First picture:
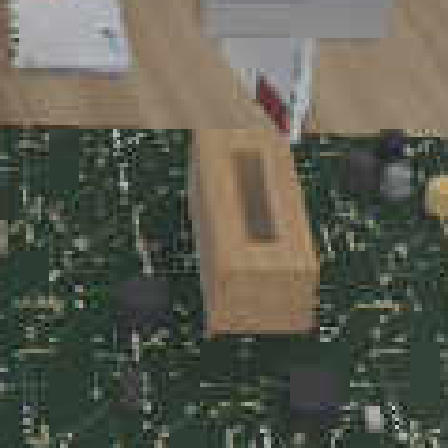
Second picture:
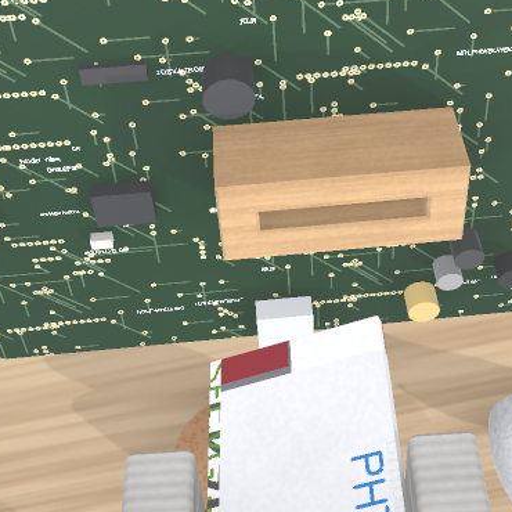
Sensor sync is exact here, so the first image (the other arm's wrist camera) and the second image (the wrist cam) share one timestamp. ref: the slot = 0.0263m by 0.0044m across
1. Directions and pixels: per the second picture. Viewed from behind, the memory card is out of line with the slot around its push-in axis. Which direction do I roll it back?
Clockwise

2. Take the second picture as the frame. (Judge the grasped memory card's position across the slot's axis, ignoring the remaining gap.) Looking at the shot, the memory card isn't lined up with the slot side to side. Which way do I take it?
Right

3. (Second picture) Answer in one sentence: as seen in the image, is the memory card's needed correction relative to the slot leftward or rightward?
Its needed correction is rightward.

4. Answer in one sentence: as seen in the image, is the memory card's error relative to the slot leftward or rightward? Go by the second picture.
Its error is leftward.

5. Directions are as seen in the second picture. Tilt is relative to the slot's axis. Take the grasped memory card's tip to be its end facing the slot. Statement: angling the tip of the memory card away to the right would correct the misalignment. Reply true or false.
false

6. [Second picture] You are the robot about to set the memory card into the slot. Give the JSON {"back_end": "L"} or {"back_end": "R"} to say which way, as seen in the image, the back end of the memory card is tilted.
{"back_end": "L"}

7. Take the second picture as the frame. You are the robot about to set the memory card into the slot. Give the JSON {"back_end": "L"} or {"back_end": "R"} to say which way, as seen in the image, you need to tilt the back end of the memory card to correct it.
{"back_end": "R"}

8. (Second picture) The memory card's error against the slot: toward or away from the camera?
Toward

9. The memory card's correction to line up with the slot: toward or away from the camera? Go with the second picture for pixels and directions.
Away

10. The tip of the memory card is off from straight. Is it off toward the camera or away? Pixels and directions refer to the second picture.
away

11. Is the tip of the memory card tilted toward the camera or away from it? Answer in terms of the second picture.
away

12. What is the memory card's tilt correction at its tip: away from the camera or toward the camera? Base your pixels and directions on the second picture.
The tip needs 2° toward the camera.
